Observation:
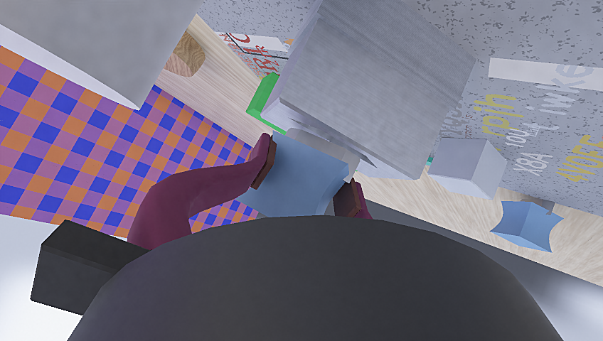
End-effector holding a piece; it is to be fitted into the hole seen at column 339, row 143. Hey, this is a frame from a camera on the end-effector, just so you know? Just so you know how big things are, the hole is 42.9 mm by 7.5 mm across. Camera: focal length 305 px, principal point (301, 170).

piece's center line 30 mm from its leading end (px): (287, 211)
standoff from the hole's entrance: 1.4 mm
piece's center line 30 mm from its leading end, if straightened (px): (289, 212)
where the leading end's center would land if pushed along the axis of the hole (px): (325, 137)
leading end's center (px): (323, 140)

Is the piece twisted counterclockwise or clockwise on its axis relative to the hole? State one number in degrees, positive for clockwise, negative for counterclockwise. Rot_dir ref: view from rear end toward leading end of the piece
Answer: -31
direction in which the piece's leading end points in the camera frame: [0.46, -0.88, 0.14]
